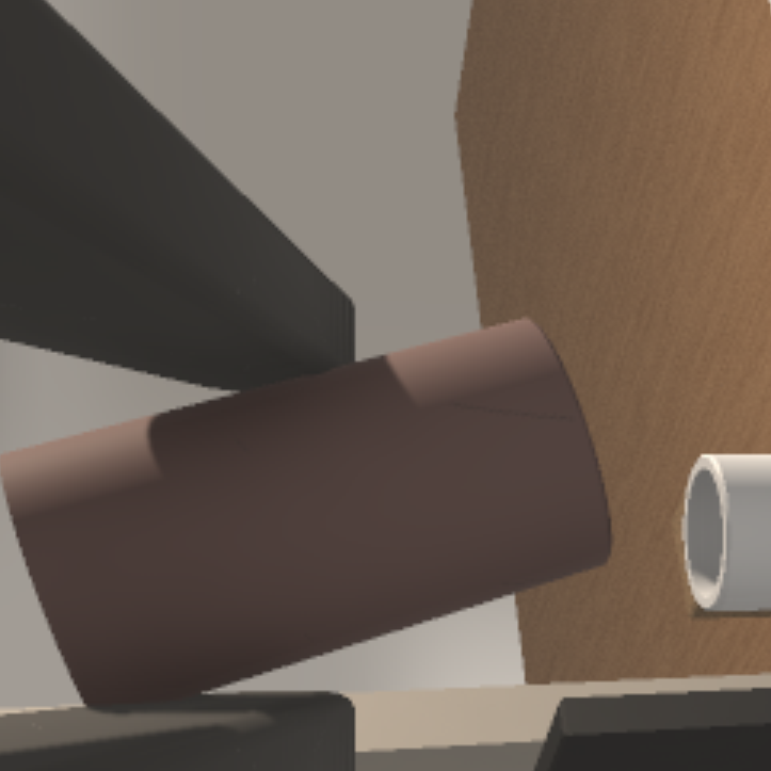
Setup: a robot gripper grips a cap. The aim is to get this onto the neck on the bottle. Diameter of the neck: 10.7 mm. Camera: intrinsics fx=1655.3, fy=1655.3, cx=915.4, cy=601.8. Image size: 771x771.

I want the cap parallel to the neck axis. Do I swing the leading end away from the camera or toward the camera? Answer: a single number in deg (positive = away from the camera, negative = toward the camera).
1

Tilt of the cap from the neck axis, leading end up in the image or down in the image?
up

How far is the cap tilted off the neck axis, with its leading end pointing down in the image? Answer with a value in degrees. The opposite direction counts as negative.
-17
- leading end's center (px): [566, 442]
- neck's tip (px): [704, 532]
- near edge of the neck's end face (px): [727, 534]
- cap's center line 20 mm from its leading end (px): [254, 533]
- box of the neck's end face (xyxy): [682, 454, 727, 611]
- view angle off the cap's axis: 79°
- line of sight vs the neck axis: 74°
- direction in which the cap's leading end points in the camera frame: [0.88, -0.31, 0.35]
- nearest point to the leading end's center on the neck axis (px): [567, 534]
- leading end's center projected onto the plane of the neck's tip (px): [703, 444]
